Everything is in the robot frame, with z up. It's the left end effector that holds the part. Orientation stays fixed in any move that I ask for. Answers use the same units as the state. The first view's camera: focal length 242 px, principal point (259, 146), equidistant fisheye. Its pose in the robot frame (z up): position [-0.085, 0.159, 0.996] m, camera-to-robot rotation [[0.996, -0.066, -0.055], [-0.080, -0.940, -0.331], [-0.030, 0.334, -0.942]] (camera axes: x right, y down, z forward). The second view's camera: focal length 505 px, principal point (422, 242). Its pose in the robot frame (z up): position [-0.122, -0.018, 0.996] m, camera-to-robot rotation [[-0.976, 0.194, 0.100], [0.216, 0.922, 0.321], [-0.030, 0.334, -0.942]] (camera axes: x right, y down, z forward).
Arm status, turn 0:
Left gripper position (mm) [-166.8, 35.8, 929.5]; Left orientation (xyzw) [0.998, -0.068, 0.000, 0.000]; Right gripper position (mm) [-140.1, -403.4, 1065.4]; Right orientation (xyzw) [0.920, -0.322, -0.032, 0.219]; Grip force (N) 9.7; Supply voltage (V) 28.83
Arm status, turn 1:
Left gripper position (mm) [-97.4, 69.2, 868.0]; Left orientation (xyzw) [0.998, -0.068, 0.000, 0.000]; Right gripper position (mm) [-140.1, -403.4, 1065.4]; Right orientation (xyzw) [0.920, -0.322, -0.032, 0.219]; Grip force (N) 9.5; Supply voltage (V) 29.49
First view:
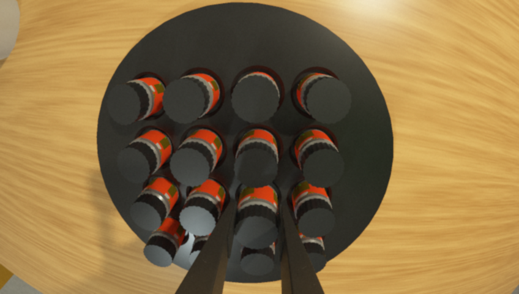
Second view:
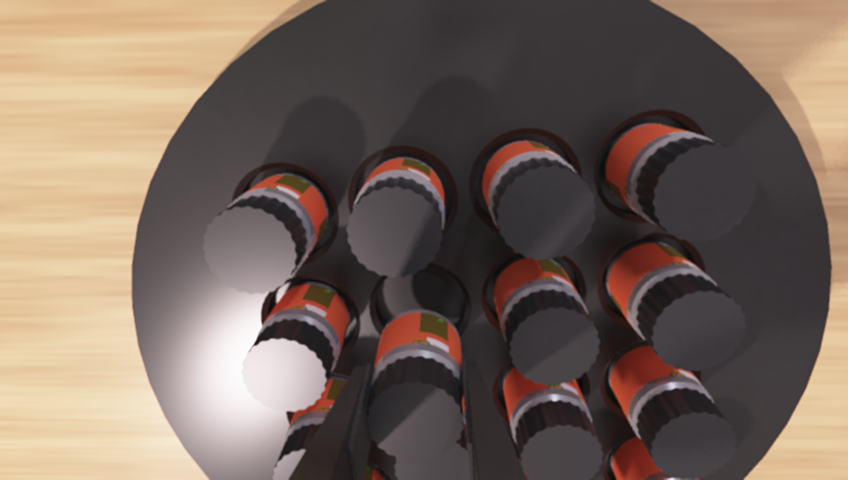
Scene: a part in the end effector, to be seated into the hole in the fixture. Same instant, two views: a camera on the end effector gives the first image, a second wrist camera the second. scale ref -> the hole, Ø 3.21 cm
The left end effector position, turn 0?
[-166.8, 35.8, 929.5]
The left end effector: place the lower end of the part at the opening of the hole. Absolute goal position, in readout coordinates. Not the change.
[-98.5, 62.4, 857.3]
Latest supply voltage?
29.49 V
